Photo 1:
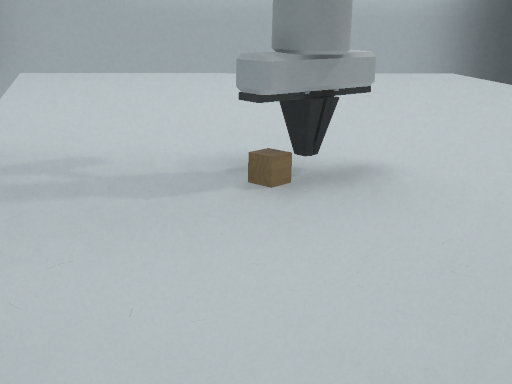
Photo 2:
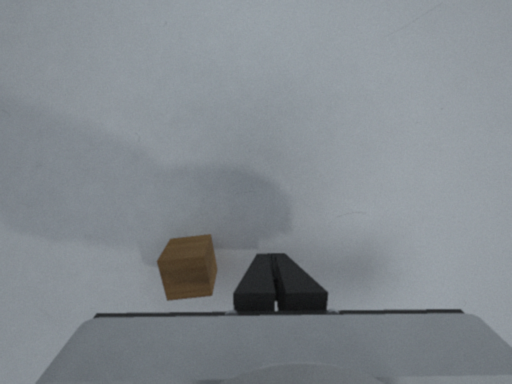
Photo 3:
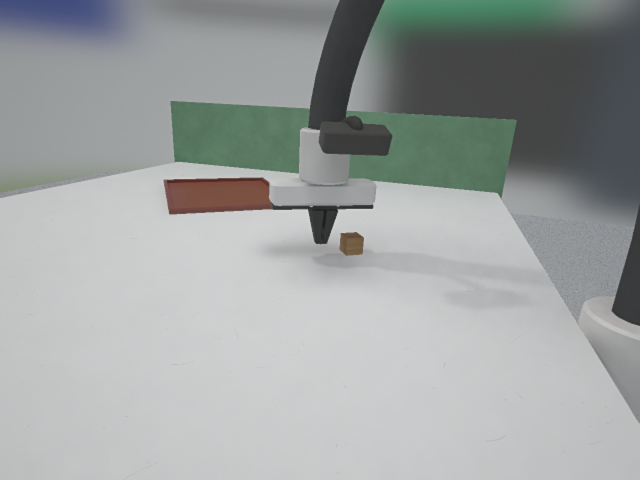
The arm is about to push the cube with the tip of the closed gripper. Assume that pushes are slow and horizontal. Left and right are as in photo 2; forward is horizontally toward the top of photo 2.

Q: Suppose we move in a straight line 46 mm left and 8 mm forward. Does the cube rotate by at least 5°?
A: Yes

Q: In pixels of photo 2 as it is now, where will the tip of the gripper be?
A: (183, 250)

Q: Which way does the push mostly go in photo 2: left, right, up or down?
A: left

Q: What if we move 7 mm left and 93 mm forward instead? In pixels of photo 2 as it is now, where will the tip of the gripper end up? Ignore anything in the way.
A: (258, 76)

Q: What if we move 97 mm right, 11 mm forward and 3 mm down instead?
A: (449, 240)

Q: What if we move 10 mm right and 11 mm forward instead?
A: (289, 245)

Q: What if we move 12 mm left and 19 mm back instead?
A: (248, 293)
